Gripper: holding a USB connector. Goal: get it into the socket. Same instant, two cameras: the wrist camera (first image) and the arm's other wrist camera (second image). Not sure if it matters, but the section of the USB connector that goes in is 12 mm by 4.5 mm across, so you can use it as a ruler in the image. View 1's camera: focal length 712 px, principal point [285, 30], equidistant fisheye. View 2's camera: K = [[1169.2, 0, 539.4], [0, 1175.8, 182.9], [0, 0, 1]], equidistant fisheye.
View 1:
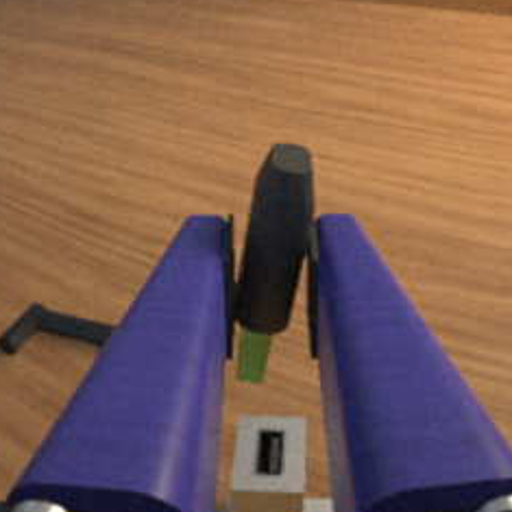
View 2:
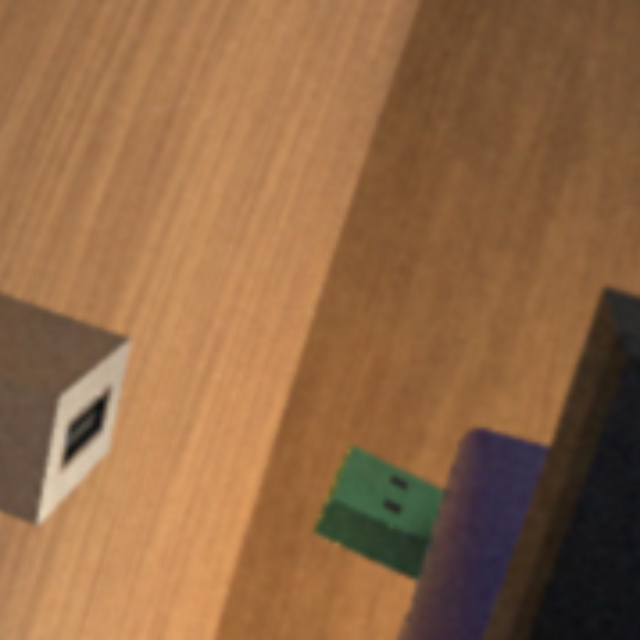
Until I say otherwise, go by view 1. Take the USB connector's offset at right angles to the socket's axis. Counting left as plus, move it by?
-3.2 mm
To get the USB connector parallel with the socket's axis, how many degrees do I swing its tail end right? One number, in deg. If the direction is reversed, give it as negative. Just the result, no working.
-10
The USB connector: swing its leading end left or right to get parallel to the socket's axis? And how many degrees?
10 degrees right
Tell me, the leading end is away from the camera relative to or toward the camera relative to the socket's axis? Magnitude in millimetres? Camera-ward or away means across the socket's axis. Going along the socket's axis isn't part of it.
1.6 mm toward
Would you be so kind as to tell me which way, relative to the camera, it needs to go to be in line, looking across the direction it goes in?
Away from the camera
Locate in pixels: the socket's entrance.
[270, 452]
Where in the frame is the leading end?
[249, 360]
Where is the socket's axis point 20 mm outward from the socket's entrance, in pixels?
[268, 377]
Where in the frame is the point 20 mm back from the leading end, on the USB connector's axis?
[269, 266]
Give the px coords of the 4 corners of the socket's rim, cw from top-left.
[259, 430], [283, 431], [281, 475], [255, 474]
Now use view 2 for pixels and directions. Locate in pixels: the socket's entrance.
[86, 426]
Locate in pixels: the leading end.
[332, 486]
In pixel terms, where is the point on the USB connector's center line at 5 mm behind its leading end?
[379, 509]
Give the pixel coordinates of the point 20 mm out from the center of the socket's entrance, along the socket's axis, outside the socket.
[275, 490]
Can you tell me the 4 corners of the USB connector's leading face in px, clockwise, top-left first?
[351, 442], [330, 495], [311, 533], [333, 478]
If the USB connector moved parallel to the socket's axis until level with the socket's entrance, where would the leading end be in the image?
[85, 405]
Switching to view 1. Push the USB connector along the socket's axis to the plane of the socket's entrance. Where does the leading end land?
[253, 458]
